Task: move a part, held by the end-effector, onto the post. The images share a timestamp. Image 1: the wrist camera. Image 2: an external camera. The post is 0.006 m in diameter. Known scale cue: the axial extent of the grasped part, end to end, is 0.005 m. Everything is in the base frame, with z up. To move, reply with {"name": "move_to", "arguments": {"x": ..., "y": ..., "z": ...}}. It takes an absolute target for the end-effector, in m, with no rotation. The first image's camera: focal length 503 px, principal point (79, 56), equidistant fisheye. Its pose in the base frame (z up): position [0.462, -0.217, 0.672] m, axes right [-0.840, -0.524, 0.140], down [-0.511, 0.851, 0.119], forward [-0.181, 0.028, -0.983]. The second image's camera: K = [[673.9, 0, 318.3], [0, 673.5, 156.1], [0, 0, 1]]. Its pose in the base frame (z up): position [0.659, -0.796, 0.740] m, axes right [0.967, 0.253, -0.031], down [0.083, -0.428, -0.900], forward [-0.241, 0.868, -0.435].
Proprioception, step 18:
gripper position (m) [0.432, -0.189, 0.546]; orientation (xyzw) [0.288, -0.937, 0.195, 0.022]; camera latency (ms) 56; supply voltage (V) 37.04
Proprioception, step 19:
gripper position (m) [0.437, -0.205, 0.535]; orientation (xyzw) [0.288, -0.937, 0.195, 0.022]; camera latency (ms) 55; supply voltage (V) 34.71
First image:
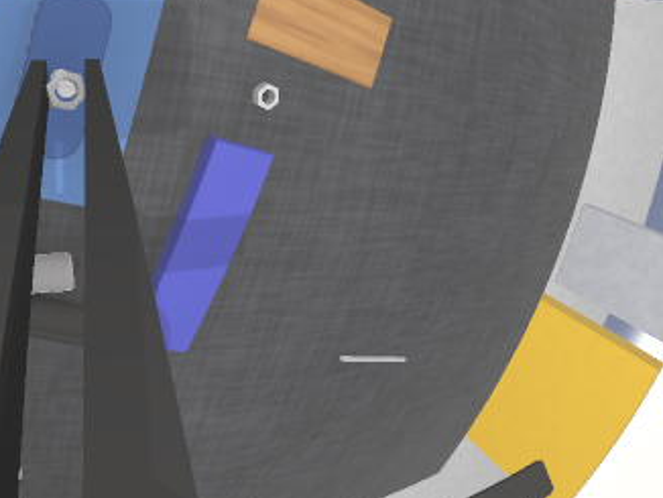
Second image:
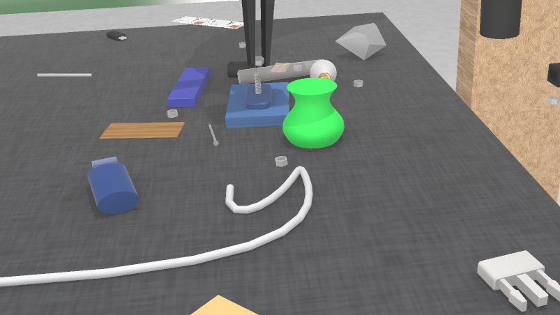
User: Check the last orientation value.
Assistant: [0.288, -0.937, 0.195, 0.022]

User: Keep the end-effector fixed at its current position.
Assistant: {"name": "move_to", "arguments": {"x": 0.437, "y": -0.205, "z": 0.535}}

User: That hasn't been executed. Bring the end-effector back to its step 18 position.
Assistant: {"name": "move_to", "arguments": {"x": 0.432, "y": -0.189, "z": 0.546}}
